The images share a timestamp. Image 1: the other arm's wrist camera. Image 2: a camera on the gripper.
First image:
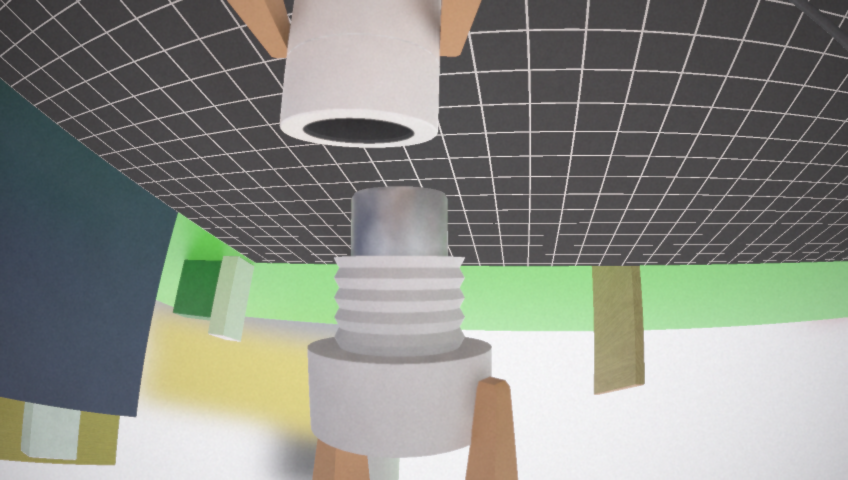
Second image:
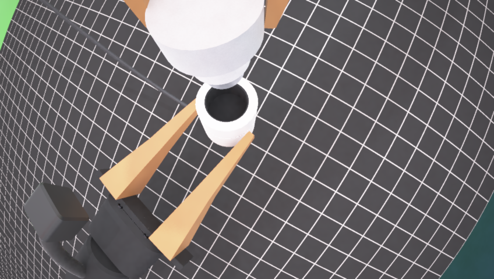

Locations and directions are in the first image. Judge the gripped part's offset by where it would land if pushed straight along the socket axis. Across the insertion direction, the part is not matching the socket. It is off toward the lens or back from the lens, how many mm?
Back from the lens, 8 mm.

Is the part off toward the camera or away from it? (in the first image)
away

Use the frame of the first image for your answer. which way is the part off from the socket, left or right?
right

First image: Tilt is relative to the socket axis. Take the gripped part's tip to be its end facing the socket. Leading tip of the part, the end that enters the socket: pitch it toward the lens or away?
Toward the lens
